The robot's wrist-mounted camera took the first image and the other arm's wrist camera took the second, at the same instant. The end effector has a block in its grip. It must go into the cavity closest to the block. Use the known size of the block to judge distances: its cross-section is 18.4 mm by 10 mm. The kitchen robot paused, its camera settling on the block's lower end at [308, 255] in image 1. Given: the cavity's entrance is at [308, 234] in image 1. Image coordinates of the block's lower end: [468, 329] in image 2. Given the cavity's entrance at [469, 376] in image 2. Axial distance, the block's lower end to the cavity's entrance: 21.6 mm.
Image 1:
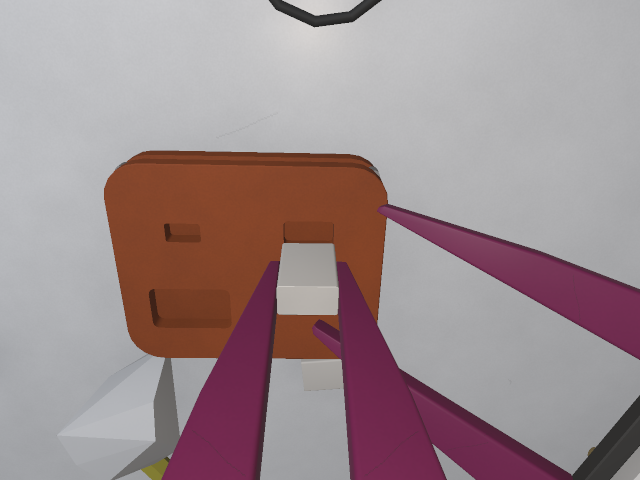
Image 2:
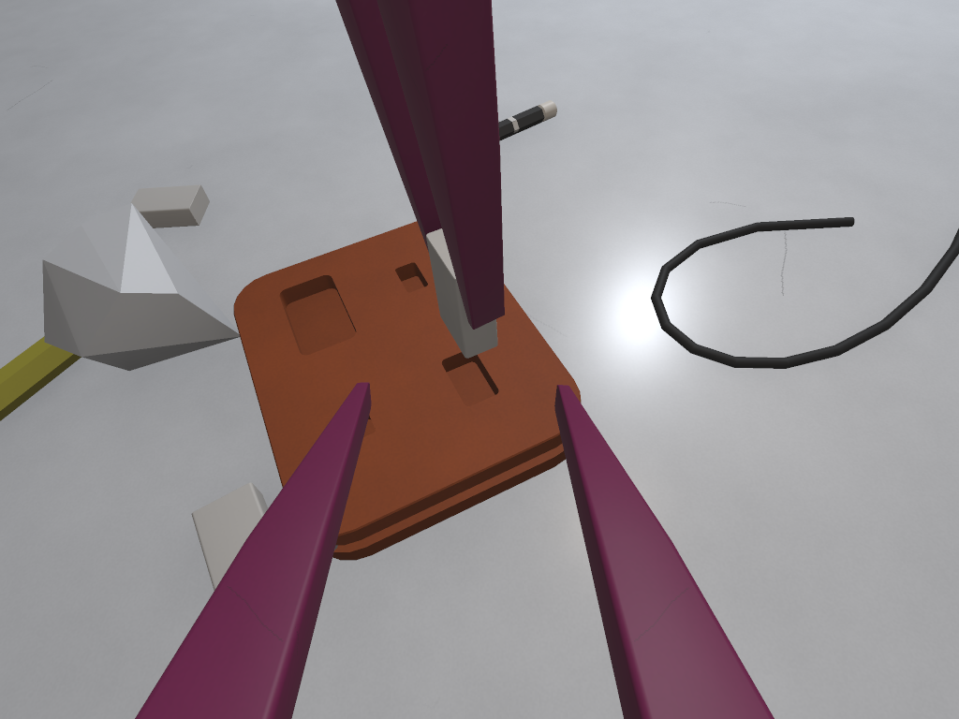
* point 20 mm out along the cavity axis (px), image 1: [308, 257]
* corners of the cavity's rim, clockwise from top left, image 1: [283, 221], [334, 221], [333, 248], [283, 247]
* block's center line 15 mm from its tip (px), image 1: [308, 276]
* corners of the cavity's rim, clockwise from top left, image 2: [440, 360], [472, 347], [500, 392], [466, 407]
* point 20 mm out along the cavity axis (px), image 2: [464, 335]
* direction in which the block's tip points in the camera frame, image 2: [0.06, 0.60, 0.80]
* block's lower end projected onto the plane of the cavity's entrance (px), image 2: [474, 374]
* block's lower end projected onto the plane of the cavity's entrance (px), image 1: [308, 231]

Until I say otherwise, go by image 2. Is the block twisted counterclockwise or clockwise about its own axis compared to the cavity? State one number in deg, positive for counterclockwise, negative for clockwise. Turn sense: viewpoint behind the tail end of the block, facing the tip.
0

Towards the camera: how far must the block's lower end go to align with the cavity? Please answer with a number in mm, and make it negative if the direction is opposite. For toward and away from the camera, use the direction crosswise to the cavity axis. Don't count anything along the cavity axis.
1

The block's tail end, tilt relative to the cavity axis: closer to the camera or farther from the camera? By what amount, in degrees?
0°

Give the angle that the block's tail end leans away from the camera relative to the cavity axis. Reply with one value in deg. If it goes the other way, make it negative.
0

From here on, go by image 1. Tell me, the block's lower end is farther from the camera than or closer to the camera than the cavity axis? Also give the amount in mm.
2 mm closer
